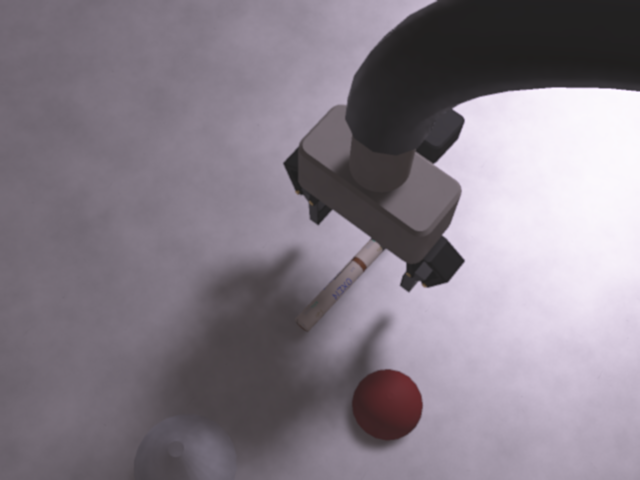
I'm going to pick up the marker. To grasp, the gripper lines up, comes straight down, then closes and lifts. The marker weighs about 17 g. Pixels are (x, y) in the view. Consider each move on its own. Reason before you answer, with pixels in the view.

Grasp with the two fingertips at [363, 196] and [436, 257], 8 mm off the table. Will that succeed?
Way in: clear.
The fingers overlap it by 8 mm from their tips.
Width at the pads: 16 mm
Once gripped, the pads press on it about 5° from head-on.
Weight: about 17 g
Center of mass: [354, 269], 60 mm horizontally from the middle of where it's gripped
The pads can hold that.
Answer: Yes

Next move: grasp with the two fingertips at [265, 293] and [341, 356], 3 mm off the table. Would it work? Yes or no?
Way in: clear.
The fingers overlap it by 13 mm from their tips.
Width at the pads: 15 mm
Once gripped, the pads press on it head-on.
Weight: about 17 g
Center of mass: [354, 269], 66 mm horizontally from the middle of where it's gripped
The pads can hold that.
Answer: Yes

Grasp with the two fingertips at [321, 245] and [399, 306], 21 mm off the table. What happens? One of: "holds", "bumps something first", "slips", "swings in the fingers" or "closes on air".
Way in: clear.
Between the pads: nothing. They close 5 mm short of it.
Answer: closes on air
